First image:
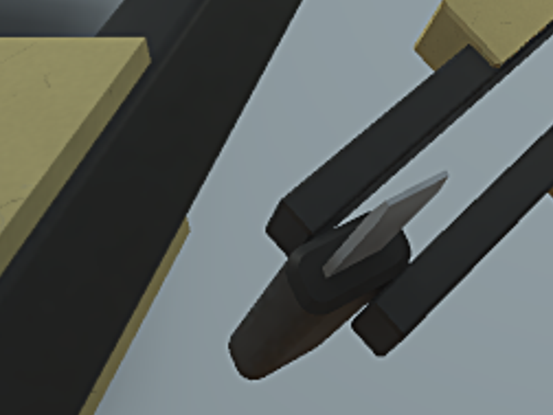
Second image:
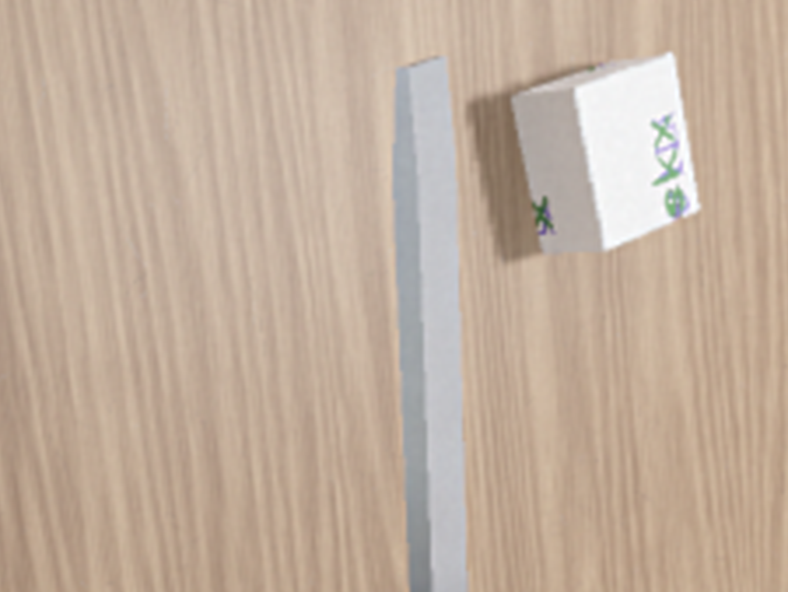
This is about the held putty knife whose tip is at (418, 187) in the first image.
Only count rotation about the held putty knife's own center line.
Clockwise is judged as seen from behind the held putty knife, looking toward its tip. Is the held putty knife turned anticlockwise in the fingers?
Yes

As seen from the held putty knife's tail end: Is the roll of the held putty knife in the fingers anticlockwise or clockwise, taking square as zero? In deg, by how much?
Anticlockwise, 15°
